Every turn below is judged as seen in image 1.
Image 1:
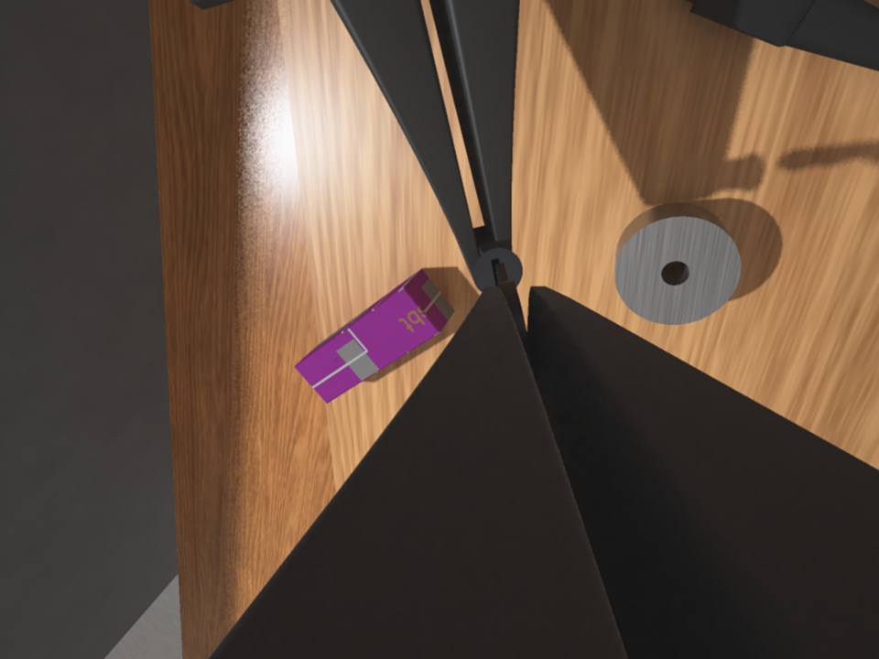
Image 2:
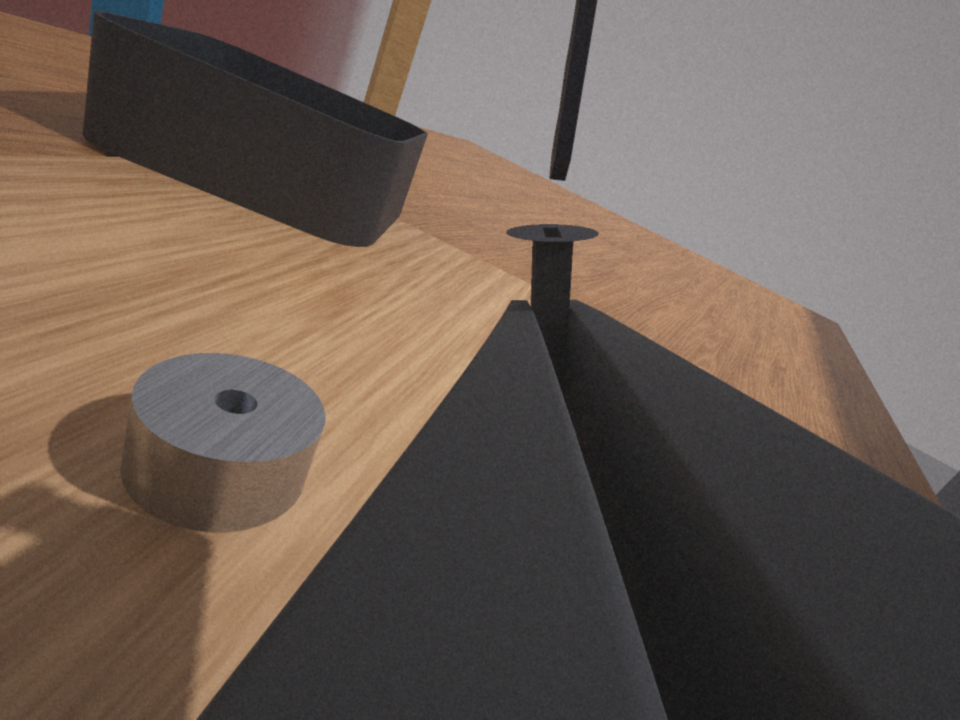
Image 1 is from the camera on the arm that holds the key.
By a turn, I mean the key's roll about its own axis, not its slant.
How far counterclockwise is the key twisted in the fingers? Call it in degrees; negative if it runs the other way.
11

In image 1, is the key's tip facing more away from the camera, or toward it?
away
